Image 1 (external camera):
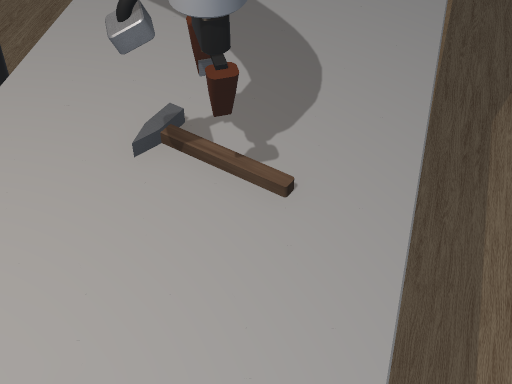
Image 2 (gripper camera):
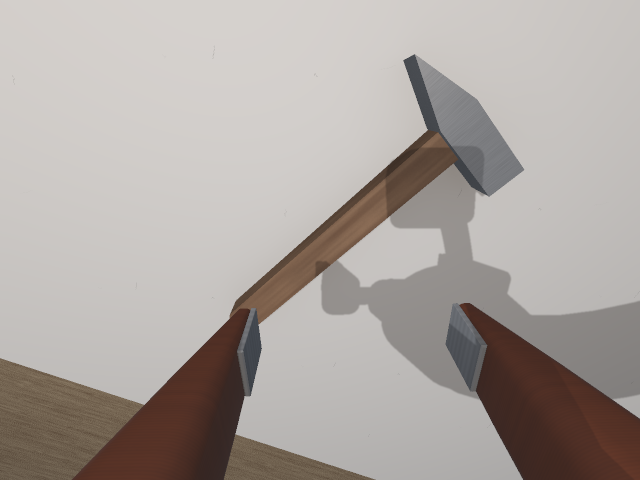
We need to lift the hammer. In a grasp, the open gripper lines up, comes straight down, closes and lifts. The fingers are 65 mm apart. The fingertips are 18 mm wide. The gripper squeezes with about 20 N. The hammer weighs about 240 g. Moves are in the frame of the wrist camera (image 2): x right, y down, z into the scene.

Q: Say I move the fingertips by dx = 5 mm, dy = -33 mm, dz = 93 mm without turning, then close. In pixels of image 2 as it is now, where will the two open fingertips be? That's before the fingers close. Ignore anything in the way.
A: (295, 236) and (395, 234)

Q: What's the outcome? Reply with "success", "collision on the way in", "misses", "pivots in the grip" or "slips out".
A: collision on the way in

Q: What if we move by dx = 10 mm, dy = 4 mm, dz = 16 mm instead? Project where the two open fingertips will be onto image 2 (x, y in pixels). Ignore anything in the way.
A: (292, 326) and (455, 322)

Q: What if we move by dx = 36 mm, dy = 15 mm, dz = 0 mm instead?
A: (362, 372) and (552, 367)

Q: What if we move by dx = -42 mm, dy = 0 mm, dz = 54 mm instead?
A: (199, 298) and (323, 295)

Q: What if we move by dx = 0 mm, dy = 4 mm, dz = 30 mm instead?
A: (272, 317) and (419, 313)
